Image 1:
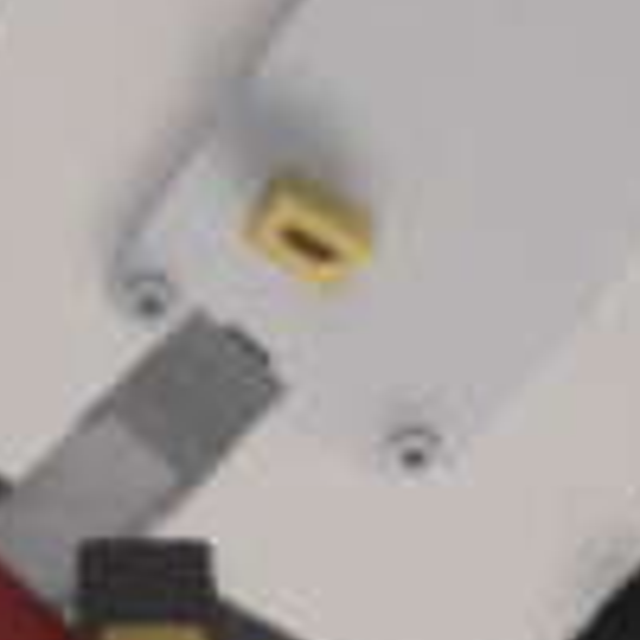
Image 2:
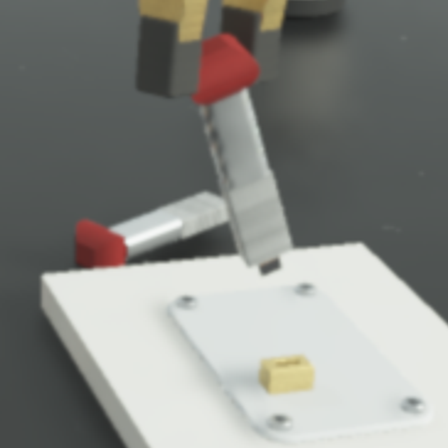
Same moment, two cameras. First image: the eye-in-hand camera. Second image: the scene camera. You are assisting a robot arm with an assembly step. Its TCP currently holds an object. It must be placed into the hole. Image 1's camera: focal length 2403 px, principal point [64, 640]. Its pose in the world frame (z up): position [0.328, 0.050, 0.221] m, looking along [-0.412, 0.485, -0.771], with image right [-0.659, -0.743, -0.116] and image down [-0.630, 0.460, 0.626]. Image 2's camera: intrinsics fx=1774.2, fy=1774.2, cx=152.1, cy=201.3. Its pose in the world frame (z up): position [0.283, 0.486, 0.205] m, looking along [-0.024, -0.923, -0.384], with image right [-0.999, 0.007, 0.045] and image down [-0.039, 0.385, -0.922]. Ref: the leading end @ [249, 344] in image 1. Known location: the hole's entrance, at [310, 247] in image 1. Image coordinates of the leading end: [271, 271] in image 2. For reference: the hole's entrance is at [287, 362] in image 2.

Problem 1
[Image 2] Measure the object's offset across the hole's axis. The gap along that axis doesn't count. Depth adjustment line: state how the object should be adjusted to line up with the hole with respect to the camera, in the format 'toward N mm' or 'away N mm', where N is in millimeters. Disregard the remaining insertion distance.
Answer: away 1.9 mm
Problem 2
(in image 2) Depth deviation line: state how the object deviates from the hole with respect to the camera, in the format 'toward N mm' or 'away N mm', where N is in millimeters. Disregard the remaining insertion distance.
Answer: toward 1.9 mm
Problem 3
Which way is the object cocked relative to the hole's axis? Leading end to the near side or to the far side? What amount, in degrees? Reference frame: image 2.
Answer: far side, 13°
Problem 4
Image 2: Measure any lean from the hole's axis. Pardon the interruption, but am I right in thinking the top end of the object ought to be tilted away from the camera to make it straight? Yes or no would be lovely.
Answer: Yes
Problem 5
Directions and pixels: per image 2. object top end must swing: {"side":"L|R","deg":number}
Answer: {"side":"R","deg":16}
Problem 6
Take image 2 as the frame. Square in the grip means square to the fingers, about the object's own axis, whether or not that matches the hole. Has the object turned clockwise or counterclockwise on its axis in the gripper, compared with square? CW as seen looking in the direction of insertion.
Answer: clockwise
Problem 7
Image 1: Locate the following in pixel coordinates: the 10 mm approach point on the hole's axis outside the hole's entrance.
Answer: [306, 301]
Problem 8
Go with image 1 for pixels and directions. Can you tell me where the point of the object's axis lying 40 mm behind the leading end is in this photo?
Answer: [43, 552]
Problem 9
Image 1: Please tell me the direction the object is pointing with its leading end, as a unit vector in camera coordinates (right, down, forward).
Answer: [0.45, -0.48, 0.75]
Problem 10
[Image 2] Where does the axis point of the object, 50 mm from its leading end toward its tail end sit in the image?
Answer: [218, 83]
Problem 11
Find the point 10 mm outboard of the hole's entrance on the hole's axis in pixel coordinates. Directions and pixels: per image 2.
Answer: [291, 322]
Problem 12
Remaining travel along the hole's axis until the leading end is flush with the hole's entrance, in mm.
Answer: 23.1 mm
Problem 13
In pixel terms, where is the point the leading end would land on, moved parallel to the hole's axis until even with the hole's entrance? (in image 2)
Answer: [264, 363]
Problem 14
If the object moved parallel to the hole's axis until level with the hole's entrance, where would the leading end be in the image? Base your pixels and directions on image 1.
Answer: [263, 215]
